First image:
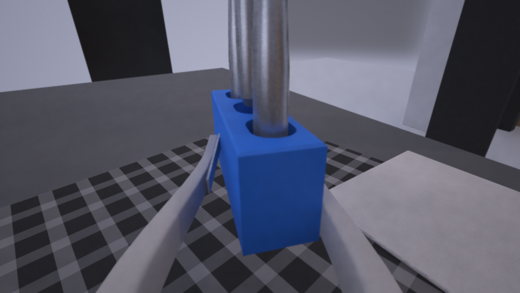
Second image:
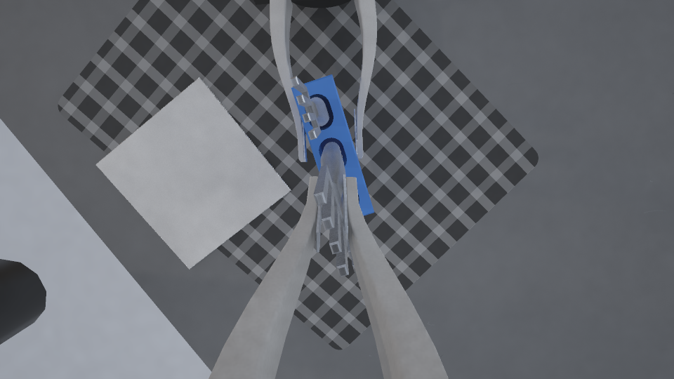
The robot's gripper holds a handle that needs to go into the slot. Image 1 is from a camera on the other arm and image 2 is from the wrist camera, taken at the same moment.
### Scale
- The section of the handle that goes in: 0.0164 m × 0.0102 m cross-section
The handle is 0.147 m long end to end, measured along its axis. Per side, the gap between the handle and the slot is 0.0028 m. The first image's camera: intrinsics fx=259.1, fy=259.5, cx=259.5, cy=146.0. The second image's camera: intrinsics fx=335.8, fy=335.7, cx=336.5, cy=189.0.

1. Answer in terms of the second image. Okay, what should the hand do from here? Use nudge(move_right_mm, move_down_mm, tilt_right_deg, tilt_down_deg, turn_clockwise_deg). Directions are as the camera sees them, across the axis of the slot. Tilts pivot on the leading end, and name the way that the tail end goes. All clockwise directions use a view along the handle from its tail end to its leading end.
nudge(-0.3, 0.7, 0, 0, -1)
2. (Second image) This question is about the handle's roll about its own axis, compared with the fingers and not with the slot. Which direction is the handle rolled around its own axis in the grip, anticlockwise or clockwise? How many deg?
anticlockwise, 18°
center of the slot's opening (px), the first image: (252, 107)
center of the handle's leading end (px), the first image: (251, 103)
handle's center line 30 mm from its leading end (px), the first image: (249, 28)
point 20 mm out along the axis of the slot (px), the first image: (251, 59)
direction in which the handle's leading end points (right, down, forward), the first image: [0.01, 0.92, 0.39]
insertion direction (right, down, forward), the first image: [0.01, 0.92, 0.39]
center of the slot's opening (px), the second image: (332, 155)
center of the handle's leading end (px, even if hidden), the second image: (333, 154)
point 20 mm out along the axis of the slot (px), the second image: (332, 159)
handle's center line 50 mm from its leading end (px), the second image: (333, 165)
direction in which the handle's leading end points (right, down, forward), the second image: [-0.01, -0.21, 0.98]
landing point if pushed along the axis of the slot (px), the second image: (333, 154)
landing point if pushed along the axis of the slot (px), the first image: (251, 107)
